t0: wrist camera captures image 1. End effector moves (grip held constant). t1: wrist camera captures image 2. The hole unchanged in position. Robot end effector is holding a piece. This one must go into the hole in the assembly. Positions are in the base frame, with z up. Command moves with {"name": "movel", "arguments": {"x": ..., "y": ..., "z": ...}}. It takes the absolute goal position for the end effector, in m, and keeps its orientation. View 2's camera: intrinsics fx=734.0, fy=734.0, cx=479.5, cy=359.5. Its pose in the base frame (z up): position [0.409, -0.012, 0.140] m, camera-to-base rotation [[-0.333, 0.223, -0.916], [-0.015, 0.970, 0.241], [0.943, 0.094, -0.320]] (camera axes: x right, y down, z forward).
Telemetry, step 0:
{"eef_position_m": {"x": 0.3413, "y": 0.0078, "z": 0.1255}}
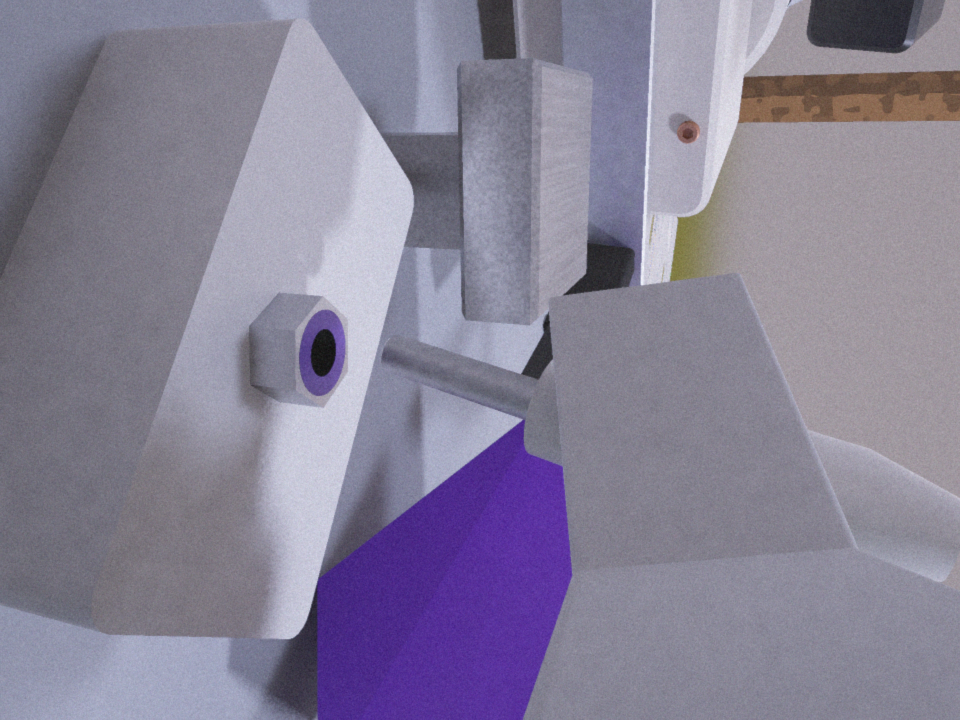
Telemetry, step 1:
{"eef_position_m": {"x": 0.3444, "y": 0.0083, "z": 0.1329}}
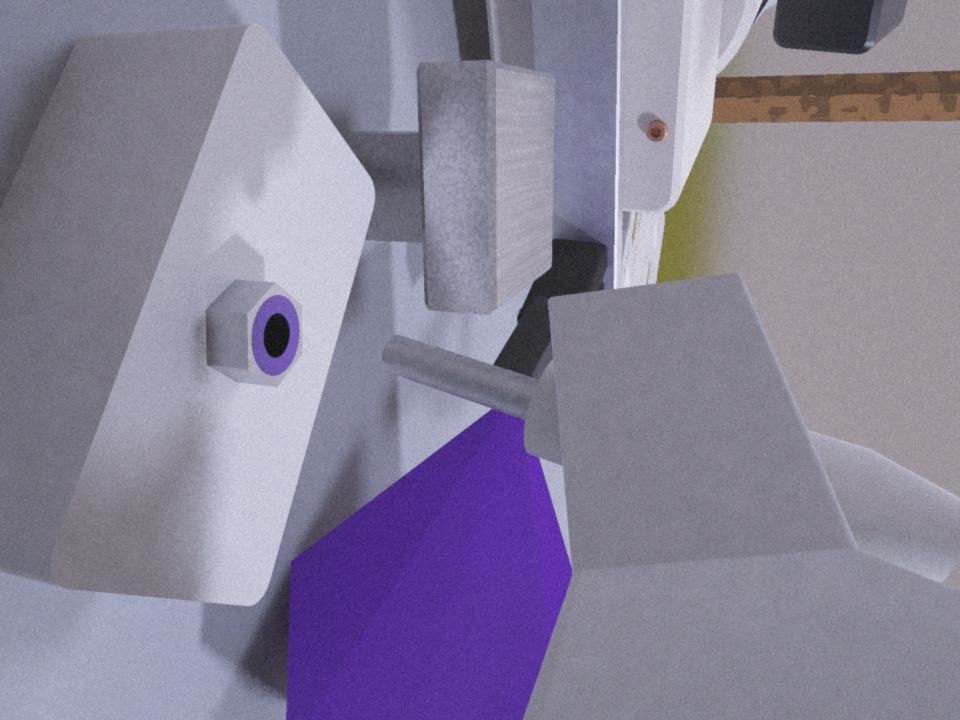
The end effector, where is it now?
{"x": 0.3444, "y": 0.0083, "z": 0.1329}
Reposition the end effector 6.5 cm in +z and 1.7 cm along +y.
{"name": "movel", "arguments": {"x": 0.3444, "y": 0.0253, "z": 0.1979}}
